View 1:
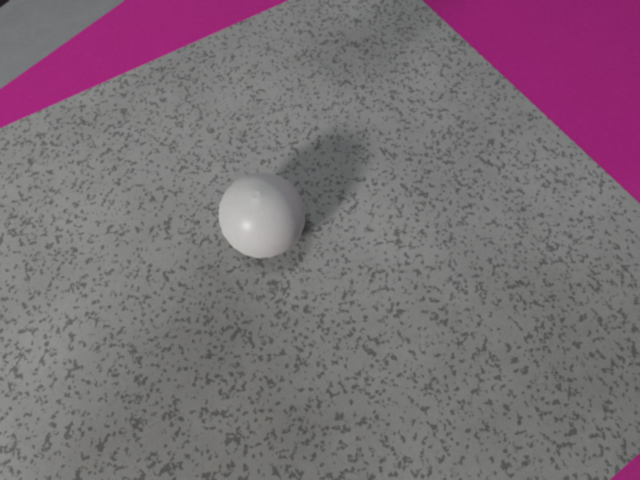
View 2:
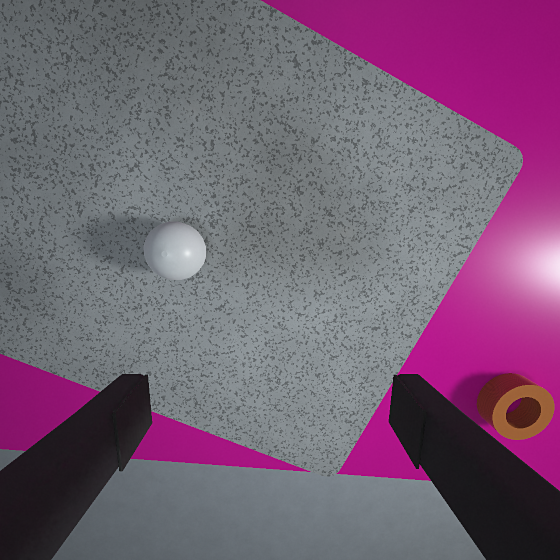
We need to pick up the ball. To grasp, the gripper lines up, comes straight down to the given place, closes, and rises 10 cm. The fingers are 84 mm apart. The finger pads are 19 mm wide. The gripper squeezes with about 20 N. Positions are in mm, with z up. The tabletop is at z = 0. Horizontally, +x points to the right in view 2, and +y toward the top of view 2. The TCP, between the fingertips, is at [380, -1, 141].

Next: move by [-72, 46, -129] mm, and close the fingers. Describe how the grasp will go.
It's held firmly, and lifts cleanly.

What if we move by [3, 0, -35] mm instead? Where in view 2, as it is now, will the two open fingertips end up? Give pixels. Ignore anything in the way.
[189, 352] and [365, 352]

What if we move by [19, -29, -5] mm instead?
[212, 457] and [425, 456]

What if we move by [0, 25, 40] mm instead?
[35, 419] and [494, 417]

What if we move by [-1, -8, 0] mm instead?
[148, 418] and [385, 417]

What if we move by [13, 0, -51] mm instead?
[219, 337] and [374, 338]

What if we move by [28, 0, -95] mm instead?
[252, 311] and [370, 312]
